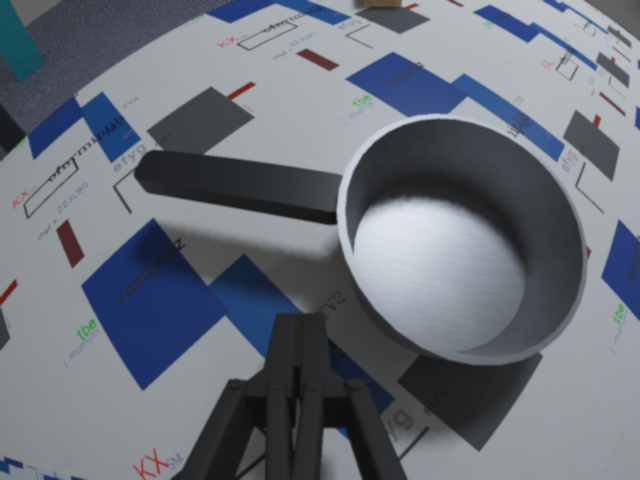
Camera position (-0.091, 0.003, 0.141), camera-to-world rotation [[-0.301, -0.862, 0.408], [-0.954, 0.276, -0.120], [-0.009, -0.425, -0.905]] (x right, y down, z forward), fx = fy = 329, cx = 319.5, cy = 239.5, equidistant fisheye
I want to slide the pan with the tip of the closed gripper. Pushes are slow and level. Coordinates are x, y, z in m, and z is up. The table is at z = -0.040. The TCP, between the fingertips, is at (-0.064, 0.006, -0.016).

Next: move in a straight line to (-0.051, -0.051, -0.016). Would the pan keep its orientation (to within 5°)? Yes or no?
Yes
